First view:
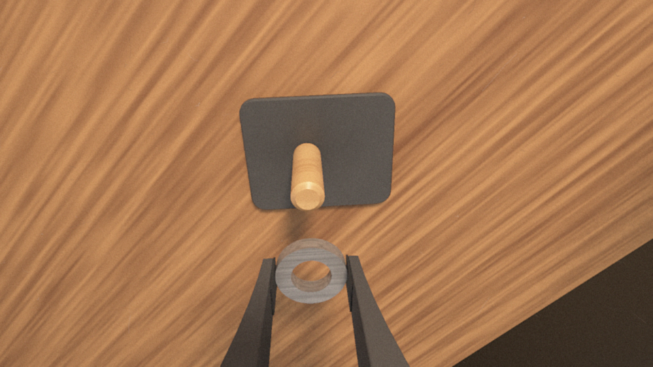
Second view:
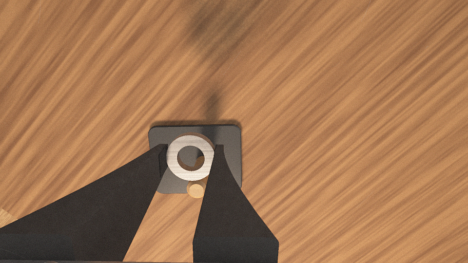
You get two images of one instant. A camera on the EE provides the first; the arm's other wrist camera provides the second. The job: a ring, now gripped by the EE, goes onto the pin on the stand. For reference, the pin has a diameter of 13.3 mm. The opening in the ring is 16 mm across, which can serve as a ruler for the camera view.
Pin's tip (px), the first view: [307, 199]
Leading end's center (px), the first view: [311, 266]
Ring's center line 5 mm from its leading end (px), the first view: [311, 274]
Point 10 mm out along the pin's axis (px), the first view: [307, 213]
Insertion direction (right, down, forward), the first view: [-0.05, -0.46, 0.89]
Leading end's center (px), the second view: [192, 154]
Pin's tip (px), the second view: [196, 190]
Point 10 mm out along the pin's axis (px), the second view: [194, 198]
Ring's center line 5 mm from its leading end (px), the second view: [191, 157]
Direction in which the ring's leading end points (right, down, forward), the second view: [0.00, -0.30, 0.96]
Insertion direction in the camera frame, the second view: [0.00, -0.30, 0.96]
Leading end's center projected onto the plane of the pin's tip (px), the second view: [194, 150]
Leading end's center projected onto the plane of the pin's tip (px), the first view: [310, 256]
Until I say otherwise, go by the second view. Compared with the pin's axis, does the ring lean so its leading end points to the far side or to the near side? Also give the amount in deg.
0°
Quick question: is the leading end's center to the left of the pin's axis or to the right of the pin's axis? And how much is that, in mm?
9.3 mm left
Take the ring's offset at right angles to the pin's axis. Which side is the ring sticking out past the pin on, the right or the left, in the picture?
left
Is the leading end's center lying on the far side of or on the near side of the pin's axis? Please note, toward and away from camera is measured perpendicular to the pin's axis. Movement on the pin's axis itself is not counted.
Near side
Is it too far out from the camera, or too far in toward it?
Too far in toward the camera, 26.2 mm.
